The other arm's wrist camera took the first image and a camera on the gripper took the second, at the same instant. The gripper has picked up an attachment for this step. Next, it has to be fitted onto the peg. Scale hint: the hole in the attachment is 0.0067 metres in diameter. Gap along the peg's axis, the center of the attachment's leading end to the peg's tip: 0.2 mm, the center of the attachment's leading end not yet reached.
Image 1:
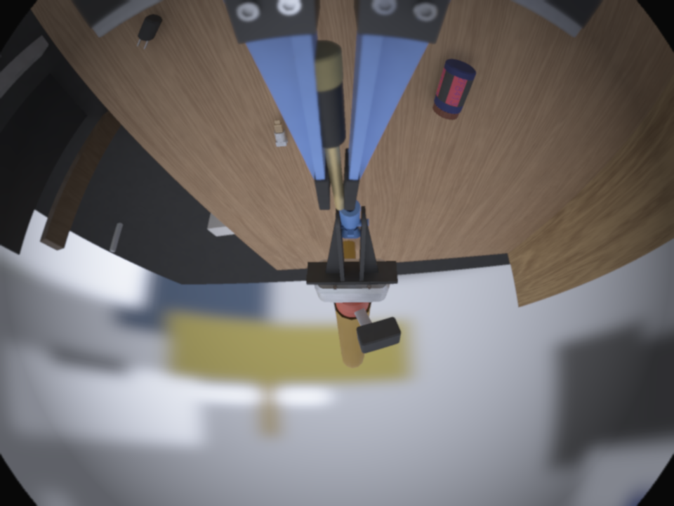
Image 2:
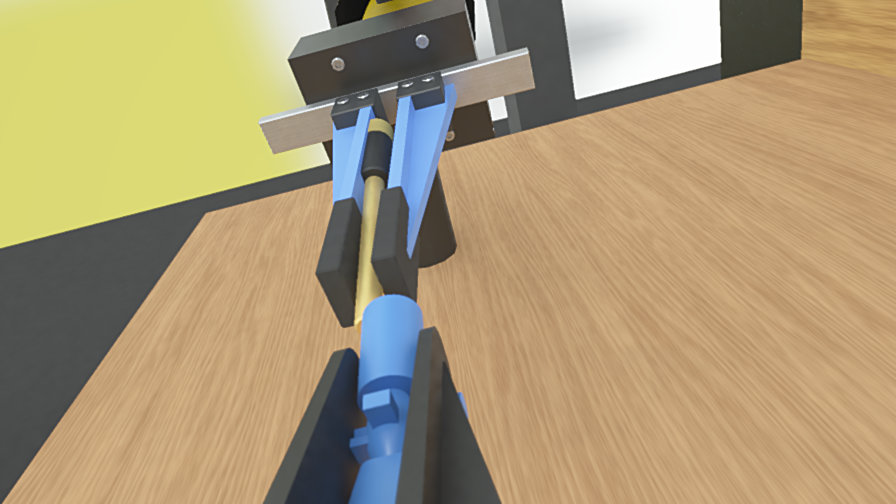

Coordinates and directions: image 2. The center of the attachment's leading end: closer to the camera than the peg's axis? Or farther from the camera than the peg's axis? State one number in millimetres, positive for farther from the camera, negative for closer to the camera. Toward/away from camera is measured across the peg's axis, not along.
-2.9
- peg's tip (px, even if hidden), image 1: [340, 205]
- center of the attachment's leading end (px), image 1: [349, 207]
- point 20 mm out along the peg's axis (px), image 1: [341, 216]
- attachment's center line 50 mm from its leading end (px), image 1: [350, 230]
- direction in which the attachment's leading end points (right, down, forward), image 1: [-0.07, -0.21, -0.98]
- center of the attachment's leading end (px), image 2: [392, 317]
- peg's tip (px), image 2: [368, 326]
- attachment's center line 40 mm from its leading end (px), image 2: [393, 472]
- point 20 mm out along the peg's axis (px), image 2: [365, 394]
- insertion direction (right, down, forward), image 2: [-0.08, -0.57, 0.82]
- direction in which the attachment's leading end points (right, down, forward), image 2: [-0.08, -0.57, 0.82]
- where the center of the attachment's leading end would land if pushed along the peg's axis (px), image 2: [392, 317]
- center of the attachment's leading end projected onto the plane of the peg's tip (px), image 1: [349, 207]
